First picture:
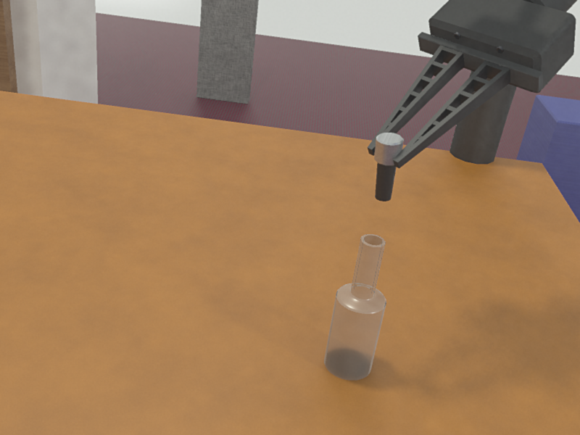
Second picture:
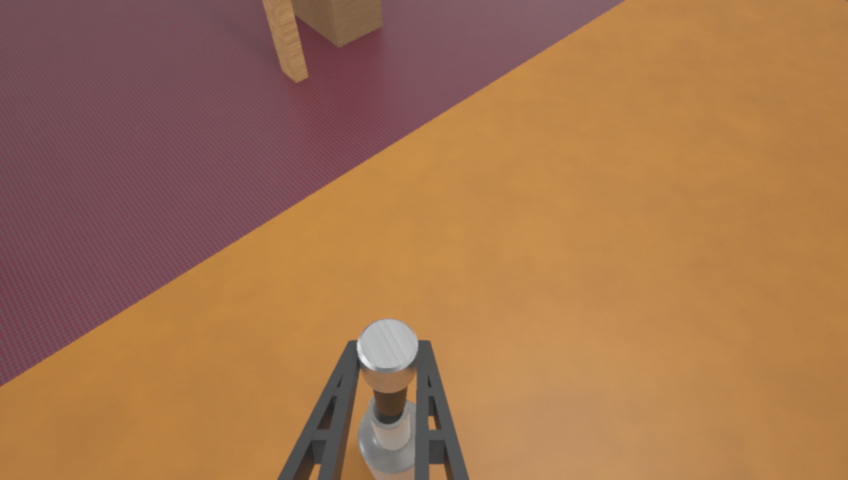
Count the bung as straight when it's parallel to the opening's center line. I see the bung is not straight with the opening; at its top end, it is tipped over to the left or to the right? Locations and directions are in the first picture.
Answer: It is tipped to the left.

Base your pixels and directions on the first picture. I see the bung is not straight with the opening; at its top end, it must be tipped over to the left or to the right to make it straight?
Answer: It must be tipped to the right.

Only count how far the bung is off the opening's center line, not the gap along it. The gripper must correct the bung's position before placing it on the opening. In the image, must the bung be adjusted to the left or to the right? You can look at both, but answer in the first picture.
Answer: To the left

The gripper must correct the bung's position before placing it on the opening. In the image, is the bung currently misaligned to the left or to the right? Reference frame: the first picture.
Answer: To the right

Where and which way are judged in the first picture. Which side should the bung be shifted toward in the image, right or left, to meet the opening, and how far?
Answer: Left, 1 mm

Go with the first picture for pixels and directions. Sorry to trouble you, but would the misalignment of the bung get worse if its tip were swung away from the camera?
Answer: Yes

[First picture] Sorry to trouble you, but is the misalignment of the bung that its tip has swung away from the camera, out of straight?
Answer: Yes

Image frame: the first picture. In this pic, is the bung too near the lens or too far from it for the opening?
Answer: Too far

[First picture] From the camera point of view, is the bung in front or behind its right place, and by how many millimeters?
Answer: Behind, 6 mm
